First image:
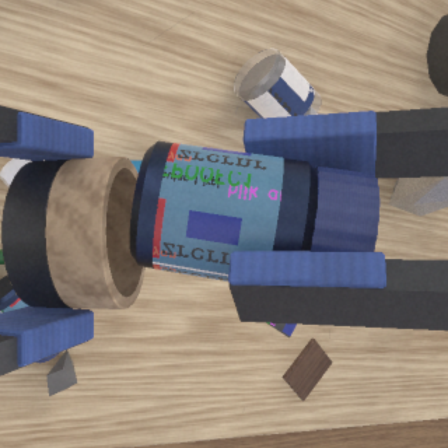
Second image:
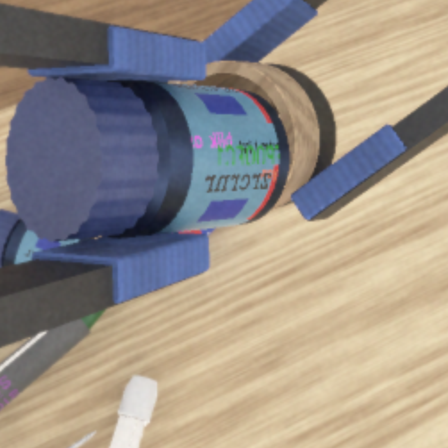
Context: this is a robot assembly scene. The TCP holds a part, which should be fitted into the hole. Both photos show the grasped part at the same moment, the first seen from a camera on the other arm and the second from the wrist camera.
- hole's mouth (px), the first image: (127, 232)
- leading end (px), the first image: (141, 202)
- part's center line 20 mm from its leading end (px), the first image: (227, 215)
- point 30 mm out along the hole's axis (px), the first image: (253, 230)
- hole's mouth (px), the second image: (224, 140)
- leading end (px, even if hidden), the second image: (242, 156)
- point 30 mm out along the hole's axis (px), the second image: (146, 150)
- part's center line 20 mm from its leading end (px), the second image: (176, 157)
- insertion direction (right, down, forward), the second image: [0.47, -0.06, 0.88]
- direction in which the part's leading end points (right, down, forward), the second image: [0.64, 0.01, 0.77]
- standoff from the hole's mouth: 4.9 mm
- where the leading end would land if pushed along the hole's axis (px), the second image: (252, 155)
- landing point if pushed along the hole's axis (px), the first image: (121, 203)
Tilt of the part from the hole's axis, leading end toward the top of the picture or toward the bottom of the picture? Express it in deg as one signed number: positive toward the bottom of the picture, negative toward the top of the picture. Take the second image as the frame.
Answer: +5
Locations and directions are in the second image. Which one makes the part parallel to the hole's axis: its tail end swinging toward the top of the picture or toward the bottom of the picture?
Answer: down
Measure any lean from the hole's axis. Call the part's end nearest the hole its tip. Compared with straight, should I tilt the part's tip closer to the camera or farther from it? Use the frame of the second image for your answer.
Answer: Farther from the camera.
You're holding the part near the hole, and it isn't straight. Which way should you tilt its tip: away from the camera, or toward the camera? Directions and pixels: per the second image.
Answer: away
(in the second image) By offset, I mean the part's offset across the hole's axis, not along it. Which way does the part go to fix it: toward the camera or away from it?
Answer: Away from the camera, 7.0 mm.
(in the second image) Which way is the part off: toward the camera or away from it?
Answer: Toward the camera, 7.0 mm.
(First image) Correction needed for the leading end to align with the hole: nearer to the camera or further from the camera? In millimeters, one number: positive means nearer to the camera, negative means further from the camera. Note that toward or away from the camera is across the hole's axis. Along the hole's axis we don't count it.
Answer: -4.1
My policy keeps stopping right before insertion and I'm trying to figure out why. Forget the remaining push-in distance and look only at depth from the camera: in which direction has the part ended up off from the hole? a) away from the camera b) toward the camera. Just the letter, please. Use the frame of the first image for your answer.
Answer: b
